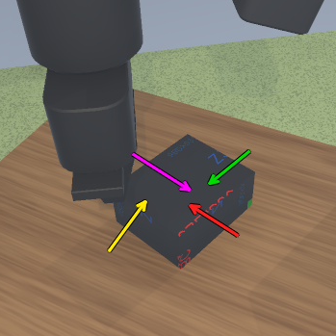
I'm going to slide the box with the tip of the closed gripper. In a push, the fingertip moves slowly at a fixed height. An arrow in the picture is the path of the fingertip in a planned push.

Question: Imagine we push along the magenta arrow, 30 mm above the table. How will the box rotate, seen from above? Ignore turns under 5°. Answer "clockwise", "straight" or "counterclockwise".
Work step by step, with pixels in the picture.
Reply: The push goes from (133, 154) to (189, 189).
In the picture, it goes mostly right.
The center of mass is at (184, 197). Projected to the push's height, it's at (184, 185).
The push's line passes through the center of mass.
Pushing right, through the center of mass, slides it with almost no turn.
Answer: straight
